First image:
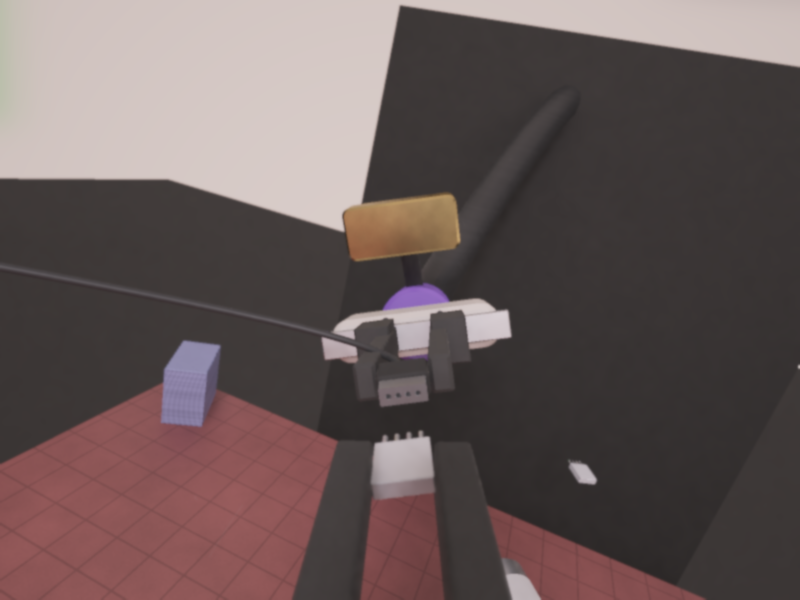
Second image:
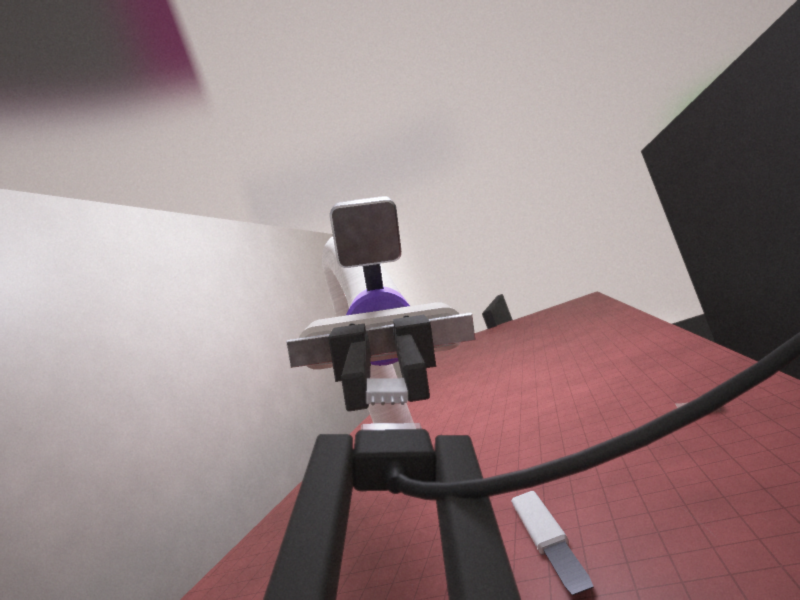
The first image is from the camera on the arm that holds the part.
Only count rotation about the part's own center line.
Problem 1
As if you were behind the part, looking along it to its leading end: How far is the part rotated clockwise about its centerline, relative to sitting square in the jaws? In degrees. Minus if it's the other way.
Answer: -8
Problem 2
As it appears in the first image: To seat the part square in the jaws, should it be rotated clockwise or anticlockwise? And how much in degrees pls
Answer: 8° clockwise
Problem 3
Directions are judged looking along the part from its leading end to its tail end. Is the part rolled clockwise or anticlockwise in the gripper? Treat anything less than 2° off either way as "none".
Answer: clockwise
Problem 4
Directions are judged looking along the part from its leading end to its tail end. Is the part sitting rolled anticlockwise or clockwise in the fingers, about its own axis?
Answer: clockwise
